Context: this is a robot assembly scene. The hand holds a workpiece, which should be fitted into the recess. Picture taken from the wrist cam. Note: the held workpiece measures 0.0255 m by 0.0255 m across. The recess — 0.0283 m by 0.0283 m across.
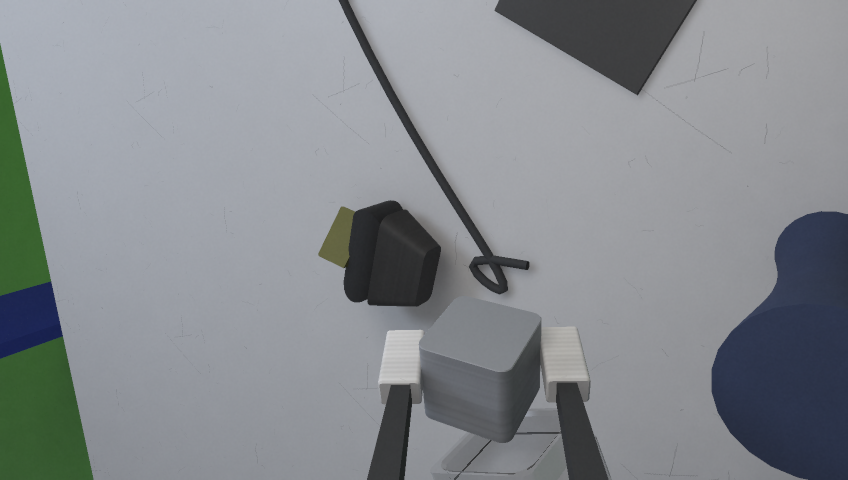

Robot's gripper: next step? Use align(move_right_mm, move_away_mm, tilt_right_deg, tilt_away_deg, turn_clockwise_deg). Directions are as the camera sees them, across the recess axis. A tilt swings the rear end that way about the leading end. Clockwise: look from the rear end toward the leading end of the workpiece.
align(1.9, -3.0, -14, 24, 5)
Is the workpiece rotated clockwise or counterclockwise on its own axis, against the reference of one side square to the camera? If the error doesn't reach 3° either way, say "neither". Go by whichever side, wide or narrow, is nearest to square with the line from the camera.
clockwise
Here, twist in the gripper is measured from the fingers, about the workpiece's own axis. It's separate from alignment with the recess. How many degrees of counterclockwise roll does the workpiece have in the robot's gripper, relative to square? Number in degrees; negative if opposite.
-25
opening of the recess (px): [505, 439]
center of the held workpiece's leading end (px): [483, 399]
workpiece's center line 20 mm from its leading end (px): [481, 342]
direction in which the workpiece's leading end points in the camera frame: [0.06, 0.87, 0.49]
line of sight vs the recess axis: 65°
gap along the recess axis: 11.8 mm
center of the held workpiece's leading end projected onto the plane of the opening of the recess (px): [497, 437]
